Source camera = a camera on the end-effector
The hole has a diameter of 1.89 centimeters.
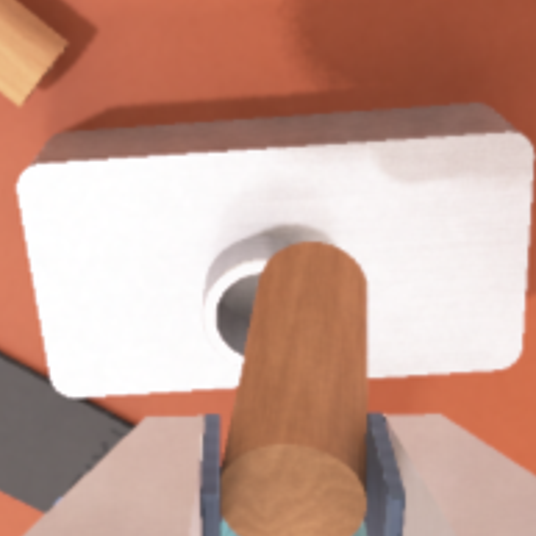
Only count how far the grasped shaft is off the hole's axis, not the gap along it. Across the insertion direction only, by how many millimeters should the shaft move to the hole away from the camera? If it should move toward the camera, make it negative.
+19.7 mm
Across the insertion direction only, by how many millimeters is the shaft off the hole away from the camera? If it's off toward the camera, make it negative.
-19.7 mm
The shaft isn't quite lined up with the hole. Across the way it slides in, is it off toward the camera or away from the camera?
toward
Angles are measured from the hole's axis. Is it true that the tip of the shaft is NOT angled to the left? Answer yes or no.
yes
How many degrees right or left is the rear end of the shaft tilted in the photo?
8° left.
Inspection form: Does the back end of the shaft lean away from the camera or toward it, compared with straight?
The back end leans 7° away from the camera.
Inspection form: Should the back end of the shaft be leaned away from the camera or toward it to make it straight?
The back end should be leaned 7° toward the camera.
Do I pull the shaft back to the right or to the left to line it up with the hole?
left
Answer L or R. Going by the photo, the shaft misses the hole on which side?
R
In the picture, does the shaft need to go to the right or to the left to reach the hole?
It needs to go to the left.
